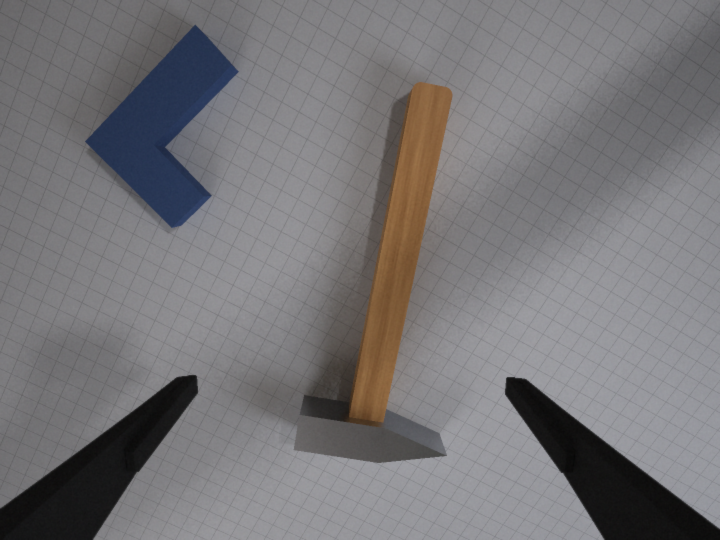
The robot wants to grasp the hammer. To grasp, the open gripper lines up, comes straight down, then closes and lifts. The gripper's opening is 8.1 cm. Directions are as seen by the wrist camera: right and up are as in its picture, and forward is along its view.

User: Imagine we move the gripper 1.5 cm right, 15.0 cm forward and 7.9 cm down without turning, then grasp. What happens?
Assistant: A finger catches its edge, and pushes it aside.

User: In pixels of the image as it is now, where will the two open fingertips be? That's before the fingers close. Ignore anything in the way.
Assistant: (315, 445) and (445, 445)

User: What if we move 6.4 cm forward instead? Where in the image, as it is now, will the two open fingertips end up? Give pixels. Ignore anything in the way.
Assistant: (257, 341) and (451, 343)

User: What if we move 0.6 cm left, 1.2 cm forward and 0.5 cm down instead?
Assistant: (194, 391) and (472, 393)
